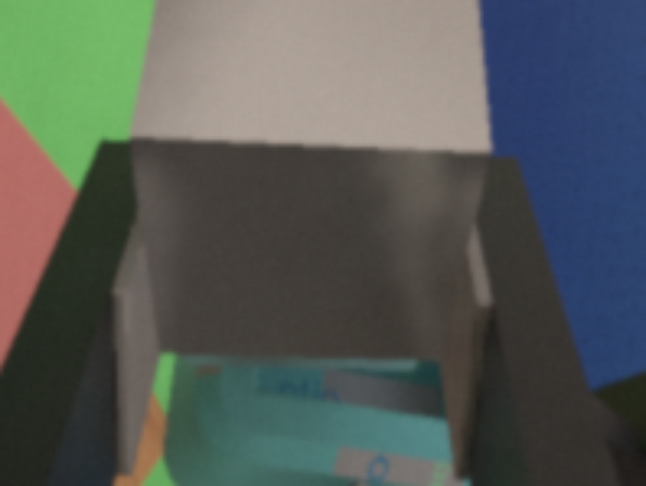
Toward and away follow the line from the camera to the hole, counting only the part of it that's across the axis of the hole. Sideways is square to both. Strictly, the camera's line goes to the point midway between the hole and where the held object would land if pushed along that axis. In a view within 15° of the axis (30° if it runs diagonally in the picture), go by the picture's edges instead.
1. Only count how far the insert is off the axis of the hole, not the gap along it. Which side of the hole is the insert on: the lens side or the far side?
the lens side
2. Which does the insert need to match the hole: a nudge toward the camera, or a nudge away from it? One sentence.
It needs a nudge away from the camera.
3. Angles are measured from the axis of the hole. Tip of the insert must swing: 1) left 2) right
1
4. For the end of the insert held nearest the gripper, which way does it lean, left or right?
left
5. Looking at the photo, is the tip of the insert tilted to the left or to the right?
To the right.
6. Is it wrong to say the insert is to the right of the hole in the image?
Yes
